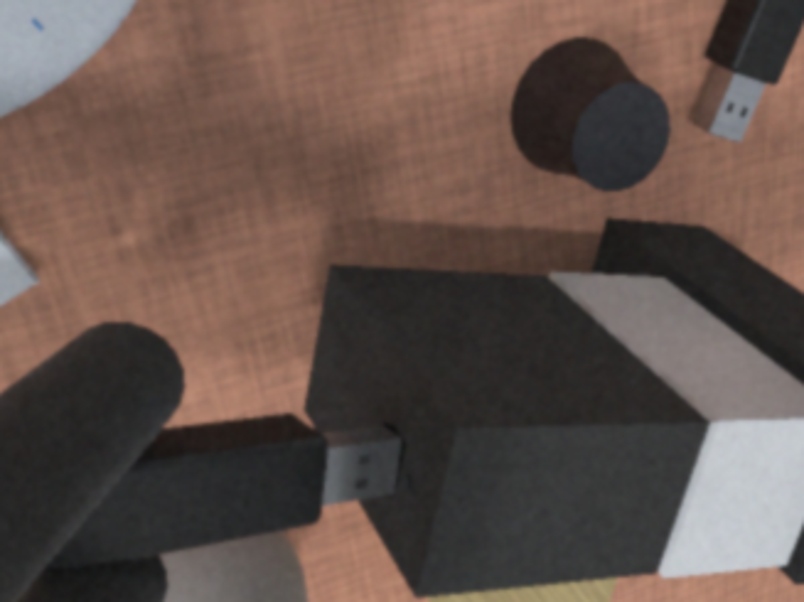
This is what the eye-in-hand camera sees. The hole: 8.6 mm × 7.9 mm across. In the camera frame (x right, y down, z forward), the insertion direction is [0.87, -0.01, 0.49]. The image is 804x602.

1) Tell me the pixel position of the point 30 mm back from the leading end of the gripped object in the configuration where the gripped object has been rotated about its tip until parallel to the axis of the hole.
(157, 463)
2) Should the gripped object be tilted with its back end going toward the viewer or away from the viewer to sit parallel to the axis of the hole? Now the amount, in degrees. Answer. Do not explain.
Away, 10.3°
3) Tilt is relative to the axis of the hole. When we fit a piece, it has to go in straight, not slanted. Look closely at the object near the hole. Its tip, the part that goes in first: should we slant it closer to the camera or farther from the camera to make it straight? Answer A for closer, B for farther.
A
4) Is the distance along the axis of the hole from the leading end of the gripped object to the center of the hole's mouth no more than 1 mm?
Yes
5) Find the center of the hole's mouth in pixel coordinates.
(390, 455)
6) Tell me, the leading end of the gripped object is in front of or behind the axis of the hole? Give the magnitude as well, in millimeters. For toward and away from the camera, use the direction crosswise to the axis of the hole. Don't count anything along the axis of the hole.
0 mm
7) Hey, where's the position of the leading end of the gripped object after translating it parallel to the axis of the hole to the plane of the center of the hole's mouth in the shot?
(390, 455)
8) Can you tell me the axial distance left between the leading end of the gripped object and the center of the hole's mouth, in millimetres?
1 mm
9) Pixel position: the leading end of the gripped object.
(384, 455)
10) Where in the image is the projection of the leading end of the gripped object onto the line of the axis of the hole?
(384, 455)
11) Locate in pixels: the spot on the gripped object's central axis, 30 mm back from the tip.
(173, 488)
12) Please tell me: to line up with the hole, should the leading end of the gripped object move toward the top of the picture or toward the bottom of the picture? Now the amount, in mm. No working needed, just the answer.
0 mm
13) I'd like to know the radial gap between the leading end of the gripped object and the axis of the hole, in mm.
0 mm
